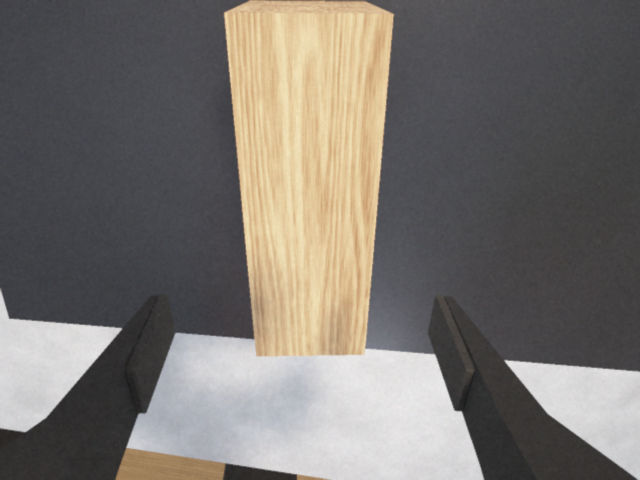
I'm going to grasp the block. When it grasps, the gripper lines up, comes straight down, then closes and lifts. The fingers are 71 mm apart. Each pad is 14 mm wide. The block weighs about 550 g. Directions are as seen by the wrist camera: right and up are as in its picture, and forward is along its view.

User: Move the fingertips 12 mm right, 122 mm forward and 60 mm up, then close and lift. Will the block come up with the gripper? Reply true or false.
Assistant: false

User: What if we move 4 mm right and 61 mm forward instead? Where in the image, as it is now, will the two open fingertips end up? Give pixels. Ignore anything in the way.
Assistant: [231, 288] and [403, 289]

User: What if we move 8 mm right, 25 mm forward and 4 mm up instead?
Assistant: [223, 289] and [436, 290]
